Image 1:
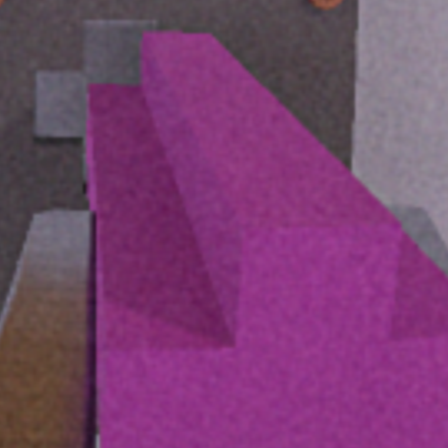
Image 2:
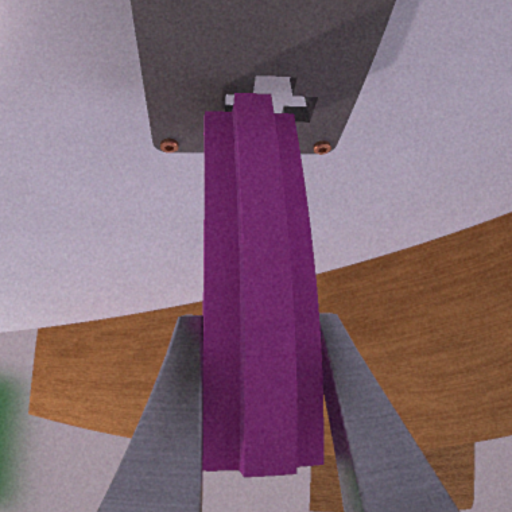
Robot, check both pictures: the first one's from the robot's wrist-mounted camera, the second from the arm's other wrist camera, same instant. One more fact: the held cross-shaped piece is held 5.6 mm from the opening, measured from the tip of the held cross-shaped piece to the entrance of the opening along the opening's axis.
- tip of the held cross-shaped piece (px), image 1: (172, 117)
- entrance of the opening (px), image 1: (122, 109)
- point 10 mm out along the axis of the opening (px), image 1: (125, 123)
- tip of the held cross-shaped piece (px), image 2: (247, 123)
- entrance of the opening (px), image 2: (270, 108)
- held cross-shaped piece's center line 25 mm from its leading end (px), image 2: (254, 202)
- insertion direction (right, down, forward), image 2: [0.04, -0.87, 0.50]
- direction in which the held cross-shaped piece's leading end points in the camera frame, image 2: [0.04, -0.87, 0.50]
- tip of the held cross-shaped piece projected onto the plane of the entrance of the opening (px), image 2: (246, 108)
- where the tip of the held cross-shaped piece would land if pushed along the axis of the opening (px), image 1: (169, 109)

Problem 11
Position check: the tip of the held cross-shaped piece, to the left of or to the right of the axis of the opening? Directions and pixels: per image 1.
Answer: right

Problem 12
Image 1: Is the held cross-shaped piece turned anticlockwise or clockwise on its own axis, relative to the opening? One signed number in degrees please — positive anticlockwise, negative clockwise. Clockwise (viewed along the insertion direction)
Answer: -1

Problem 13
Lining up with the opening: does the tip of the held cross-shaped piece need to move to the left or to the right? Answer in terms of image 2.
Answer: right

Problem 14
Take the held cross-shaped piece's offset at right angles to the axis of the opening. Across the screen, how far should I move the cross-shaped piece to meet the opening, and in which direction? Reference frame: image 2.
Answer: 6.8 mm to the right
